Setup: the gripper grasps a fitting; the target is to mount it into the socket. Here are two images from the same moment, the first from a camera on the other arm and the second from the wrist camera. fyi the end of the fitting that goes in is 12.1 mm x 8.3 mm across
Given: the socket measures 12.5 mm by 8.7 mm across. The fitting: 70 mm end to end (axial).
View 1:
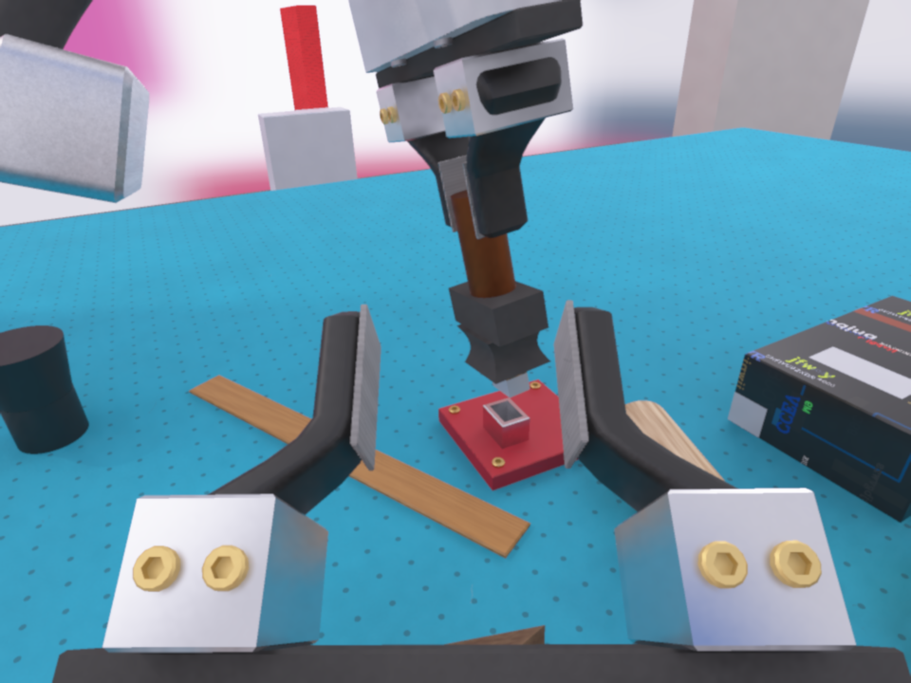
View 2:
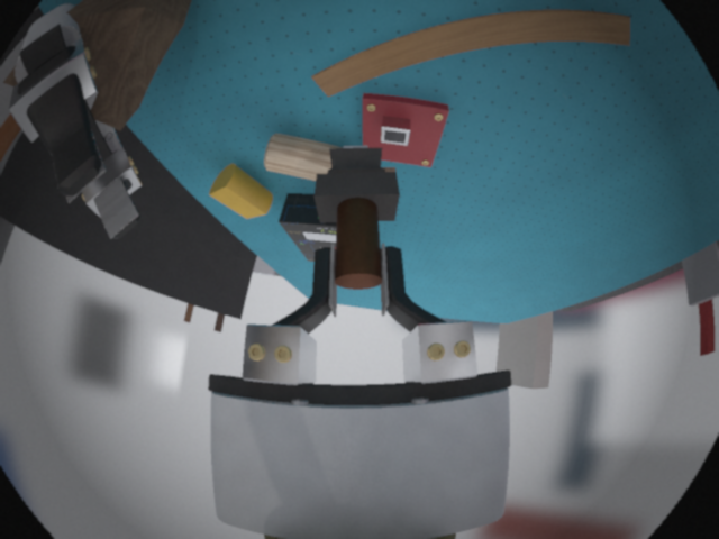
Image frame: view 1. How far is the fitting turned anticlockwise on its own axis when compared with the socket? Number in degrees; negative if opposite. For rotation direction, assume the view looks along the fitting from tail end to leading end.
0
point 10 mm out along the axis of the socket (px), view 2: [393, 148]
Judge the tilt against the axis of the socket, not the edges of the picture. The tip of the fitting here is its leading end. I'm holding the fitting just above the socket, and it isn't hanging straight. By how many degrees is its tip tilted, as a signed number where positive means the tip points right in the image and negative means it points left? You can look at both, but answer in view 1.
11°
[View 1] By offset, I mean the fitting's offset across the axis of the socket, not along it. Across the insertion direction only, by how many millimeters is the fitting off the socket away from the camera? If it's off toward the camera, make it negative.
-21.3 mm
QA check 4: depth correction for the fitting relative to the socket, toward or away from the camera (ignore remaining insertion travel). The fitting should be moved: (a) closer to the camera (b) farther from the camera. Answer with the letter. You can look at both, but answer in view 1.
b
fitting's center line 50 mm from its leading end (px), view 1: [486, 253]
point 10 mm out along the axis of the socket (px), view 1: [506, 390]
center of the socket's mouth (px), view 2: [394, 136]
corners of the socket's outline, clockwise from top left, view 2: [384, 130], [406, 132], [404, 143], [384, 140]
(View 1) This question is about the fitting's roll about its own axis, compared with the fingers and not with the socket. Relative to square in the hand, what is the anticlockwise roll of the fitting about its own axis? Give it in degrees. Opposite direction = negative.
0
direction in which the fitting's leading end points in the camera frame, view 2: [0.00, -0.90, 0.44]
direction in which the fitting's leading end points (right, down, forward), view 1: [0.20, 0.90, 0.39]
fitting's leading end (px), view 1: [511, 387]
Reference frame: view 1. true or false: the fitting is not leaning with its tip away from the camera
true
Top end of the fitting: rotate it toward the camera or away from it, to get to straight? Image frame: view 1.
Toward
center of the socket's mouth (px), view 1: [506, 411]
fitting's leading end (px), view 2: [355, 151]
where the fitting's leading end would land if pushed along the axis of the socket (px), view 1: [509, 444]
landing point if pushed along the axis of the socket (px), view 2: [362, 121]
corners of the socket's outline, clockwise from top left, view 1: [489, 405], [507, 400], [523, 416], [504, 422]
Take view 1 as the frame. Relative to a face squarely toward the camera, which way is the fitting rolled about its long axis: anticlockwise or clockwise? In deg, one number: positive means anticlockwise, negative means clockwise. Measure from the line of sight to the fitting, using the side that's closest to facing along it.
25
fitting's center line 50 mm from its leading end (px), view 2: [357, 234]
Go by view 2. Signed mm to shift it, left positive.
-19.7 mm
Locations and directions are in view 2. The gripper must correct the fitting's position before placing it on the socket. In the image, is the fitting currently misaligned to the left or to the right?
To the left
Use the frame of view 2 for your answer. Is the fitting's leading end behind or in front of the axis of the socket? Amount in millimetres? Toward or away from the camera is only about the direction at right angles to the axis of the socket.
in front, 8.3 mm
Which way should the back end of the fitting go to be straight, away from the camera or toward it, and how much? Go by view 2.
Away from the camera, 8 degrees.
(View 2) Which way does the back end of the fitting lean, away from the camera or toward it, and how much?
Toward the camera, 8 degrees.
